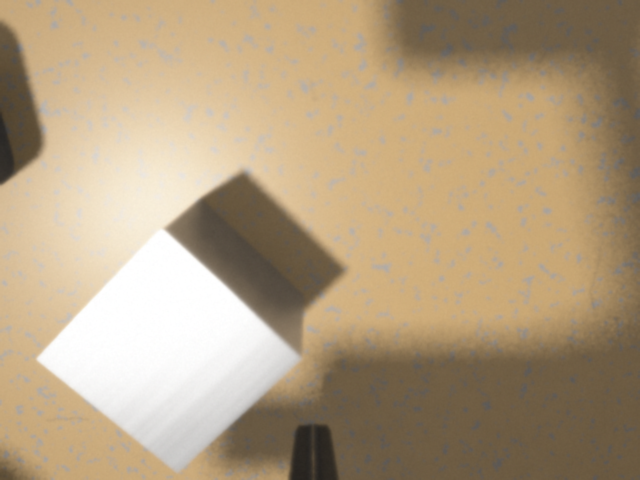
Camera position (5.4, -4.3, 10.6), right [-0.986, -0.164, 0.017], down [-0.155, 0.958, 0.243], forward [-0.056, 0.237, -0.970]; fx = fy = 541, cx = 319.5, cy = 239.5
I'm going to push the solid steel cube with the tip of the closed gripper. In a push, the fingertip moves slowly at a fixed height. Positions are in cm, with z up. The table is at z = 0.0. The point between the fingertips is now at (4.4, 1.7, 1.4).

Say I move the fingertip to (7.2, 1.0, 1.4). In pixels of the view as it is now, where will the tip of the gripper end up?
(165, 377)

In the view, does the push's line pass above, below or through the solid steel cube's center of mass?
Below it

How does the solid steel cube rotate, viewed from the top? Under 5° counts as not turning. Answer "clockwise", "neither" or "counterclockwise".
clockwise
